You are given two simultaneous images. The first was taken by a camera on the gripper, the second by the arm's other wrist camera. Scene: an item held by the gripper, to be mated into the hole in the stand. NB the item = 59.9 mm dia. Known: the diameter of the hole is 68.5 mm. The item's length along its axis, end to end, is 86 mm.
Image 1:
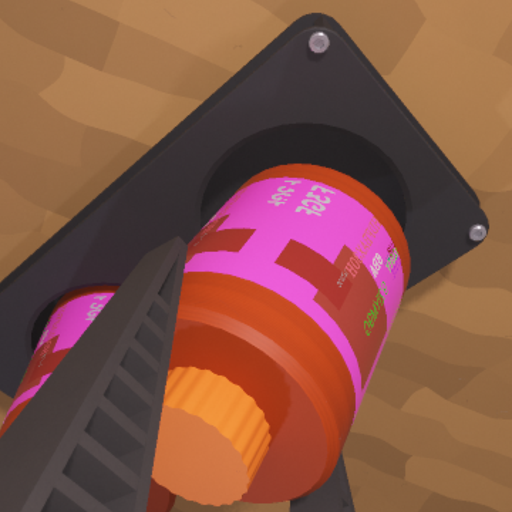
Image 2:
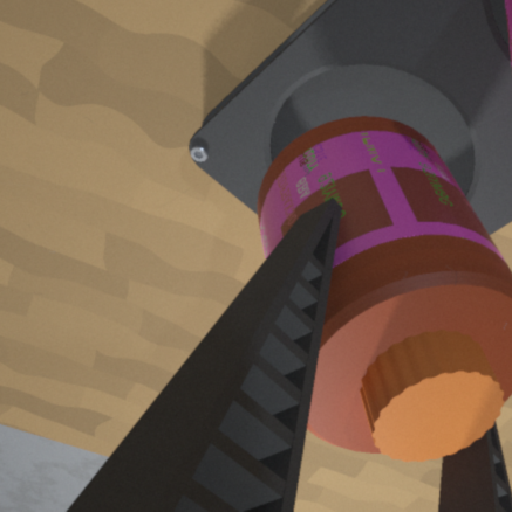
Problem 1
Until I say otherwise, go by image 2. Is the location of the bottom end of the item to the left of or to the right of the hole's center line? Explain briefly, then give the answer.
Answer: Leading end at (354, 199), hole at (371, 162)
Gap along the axis ≈ 18.2 mm
Pushed straight in, it lands at (362, 168)
Its miss has a component of 8.2 px left
Scale that way ≈ 3.01 px/mm
Offset = 8.2 / 3.01 = 2.7 mm
=> left
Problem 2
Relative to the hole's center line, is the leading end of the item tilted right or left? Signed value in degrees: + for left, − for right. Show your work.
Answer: Leading end at (354, 199)
50 mm back along its center line: (396, 307)
If it were straight, that would be at (325, 311)
The difference has a component of 67.9 px right
At about 3.92 px/mm, that's 67.9 / 3.92 = 17.3 mm
Its back end leans asin(17.3 / 50) = 20° that way, so its leading end points left
=> 20
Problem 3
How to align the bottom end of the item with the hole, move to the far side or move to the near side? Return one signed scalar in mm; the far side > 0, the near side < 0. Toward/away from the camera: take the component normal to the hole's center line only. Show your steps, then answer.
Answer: Image 2: leading end at (354, 199), hole at (371, 162)
Image 1: leading end at (314, 250), hole at (302, 224)
Let g be the gap along the axis, d the offset away from image 2's camera, and s the offset to the right in image 2
s ≈ -2.7 mm
In image 2 it looks 12.4 mm out along the axis: 0.54 g + 0.84 d + 0.01 s = 12.4
In image 1 it looks 8.0 mm out along the axis: 0.53 g - 0.81 d - 0.26 s = 8.0
Solving: g = 18.4 mm, d = 3.0 mm
=> -3.0
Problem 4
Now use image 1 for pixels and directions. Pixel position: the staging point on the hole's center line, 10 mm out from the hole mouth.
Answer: (303, 241)
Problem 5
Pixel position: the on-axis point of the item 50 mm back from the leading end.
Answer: (251, 352)
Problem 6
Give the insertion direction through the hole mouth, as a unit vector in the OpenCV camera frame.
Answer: [0.02, -0.59, 0.81]
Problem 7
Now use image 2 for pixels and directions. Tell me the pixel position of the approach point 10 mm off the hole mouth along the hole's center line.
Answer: (368, 179)
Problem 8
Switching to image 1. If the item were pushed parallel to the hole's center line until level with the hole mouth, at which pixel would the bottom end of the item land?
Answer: (313, 219)
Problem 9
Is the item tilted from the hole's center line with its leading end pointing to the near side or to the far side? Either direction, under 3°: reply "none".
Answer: none
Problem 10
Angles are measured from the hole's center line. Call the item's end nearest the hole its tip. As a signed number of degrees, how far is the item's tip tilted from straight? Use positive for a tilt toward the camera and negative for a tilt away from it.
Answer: -2°
